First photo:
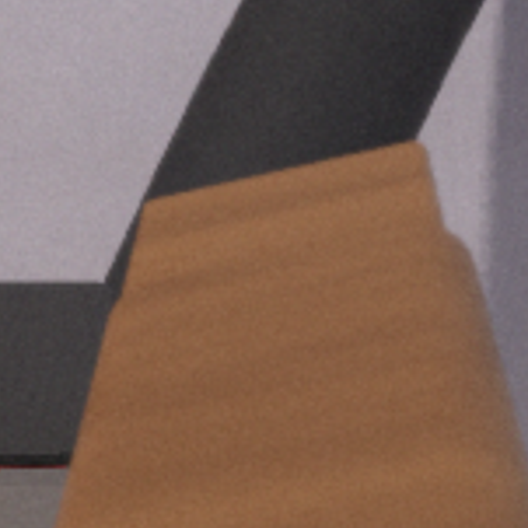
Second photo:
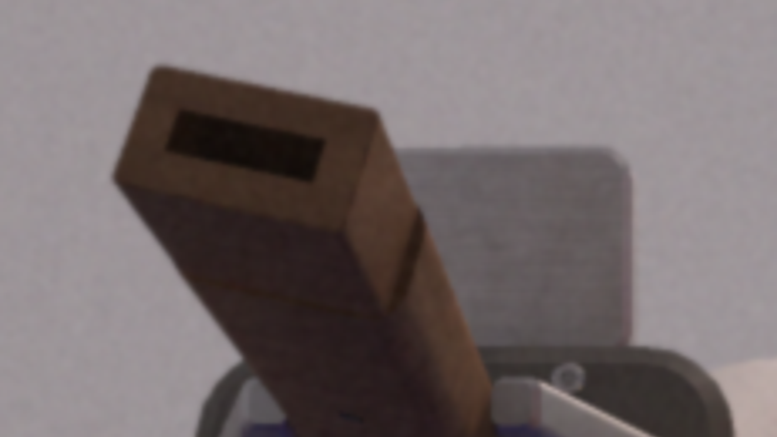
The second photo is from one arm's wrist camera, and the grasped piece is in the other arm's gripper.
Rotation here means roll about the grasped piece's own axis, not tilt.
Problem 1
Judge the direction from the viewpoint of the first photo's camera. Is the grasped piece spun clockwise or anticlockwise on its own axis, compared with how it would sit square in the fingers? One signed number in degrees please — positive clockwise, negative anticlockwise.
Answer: -13
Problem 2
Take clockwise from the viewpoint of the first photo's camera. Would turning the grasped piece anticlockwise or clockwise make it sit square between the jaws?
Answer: Clockwise
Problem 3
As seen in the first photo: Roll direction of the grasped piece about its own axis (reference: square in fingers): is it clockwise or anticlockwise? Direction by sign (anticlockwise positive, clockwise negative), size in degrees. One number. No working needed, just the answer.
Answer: 13
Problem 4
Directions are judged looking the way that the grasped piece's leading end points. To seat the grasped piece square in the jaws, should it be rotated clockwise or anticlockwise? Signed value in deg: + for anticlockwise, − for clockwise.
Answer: -13
